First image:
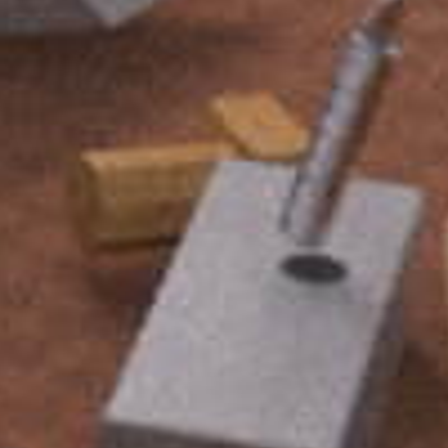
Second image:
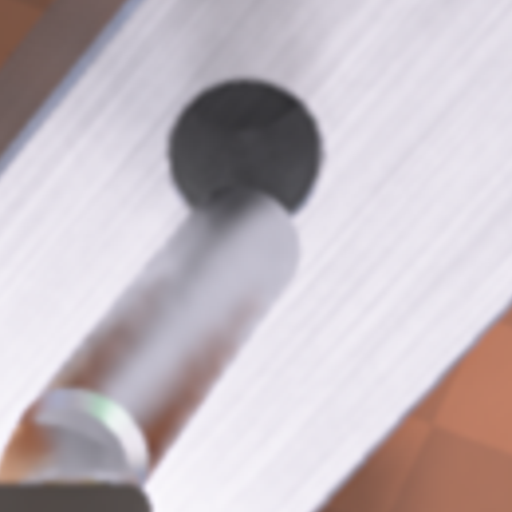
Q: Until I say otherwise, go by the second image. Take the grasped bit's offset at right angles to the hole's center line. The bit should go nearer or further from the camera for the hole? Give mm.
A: Nearer, 4 mm.
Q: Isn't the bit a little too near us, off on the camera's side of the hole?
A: No
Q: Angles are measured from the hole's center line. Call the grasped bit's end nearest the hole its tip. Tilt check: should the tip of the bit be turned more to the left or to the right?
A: left
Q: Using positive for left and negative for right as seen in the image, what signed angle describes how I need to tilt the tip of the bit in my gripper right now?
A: 17°
